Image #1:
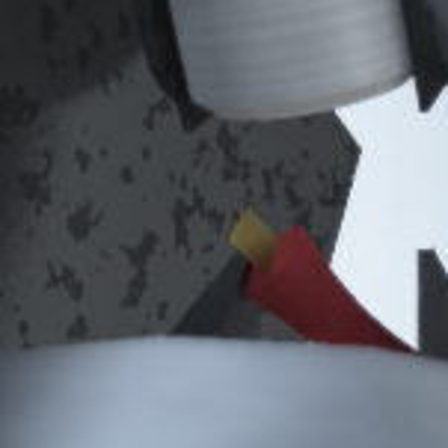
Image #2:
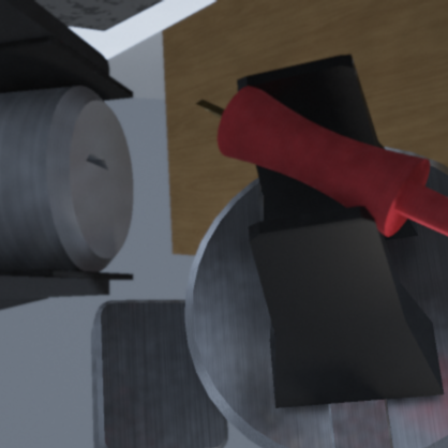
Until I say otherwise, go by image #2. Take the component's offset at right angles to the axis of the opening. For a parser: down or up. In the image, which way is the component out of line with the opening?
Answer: up
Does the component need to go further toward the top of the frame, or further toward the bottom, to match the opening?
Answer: Further toward the bottom
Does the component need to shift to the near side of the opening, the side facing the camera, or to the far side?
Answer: near
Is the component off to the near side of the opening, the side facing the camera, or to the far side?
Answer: far
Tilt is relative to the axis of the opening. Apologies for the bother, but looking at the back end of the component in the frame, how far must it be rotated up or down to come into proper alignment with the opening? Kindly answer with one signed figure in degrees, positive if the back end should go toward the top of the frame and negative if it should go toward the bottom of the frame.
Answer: +24°
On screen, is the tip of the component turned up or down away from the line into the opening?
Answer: up
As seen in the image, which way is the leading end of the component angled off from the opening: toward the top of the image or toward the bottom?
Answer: top
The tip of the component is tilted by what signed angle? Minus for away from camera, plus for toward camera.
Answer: -20°
